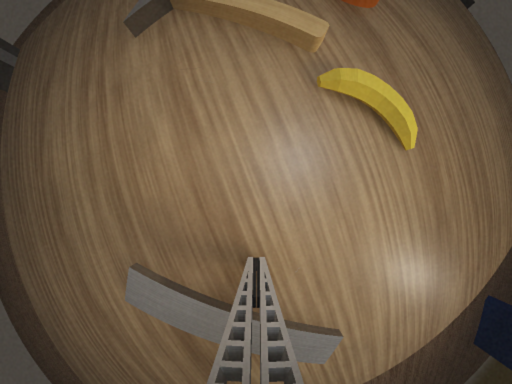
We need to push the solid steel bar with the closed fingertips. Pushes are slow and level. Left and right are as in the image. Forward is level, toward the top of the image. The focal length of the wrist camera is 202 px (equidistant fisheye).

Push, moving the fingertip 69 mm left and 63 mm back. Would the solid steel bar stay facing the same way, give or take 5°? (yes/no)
no

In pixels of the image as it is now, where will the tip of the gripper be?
(180, 321)

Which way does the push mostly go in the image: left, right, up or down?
left

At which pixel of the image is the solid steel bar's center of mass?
(232, 327)

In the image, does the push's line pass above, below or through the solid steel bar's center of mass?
Above it

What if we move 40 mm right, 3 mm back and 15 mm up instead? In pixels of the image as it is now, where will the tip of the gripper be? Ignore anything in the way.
(311, 271)

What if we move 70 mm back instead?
(256, 332)

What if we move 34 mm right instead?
(299, 262)
